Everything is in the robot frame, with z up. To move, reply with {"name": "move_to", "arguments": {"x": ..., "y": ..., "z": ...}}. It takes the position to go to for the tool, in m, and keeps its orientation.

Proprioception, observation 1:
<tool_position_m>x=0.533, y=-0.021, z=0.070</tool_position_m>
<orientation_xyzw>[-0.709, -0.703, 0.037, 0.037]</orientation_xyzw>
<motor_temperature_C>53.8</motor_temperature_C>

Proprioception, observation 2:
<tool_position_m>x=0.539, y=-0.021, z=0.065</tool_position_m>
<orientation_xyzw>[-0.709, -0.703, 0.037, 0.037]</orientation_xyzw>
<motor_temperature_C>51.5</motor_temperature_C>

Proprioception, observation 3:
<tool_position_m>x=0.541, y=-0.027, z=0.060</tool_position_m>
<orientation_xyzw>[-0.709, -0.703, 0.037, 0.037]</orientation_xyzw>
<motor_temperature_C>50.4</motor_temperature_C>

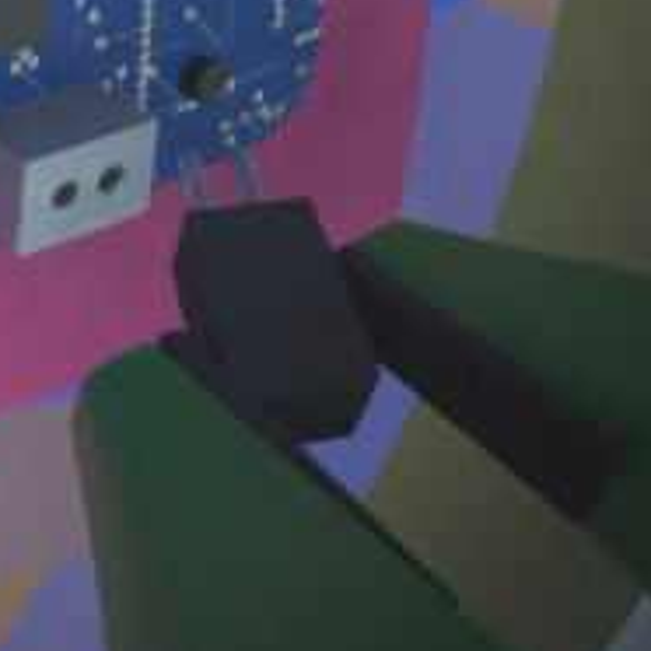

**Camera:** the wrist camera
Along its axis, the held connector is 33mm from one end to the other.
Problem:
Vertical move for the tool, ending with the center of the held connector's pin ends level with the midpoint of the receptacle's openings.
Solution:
{"name": "move_to", "arguments": {"x": 0.541, "y": -0.027, "z": 0.053}}
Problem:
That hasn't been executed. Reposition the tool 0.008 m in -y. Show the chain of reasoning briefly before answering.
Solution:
Now at x=0.541, y=-0.027, z=0.060
Move by x=0.000, y=-0.008, z=0.000
x: 0.541 + 0.000 = 0.541
y: -0.027 - 0.008 = -0.035
z: 0.060 + 0.000 = 0.060
Answer: {"name": "move_to", "arguments": {"x": 0.541, "y": -0.035, "z": 0.060}}
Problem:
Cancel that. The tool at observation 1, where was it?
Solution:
x=0.533, y=-0.021, z=0.070
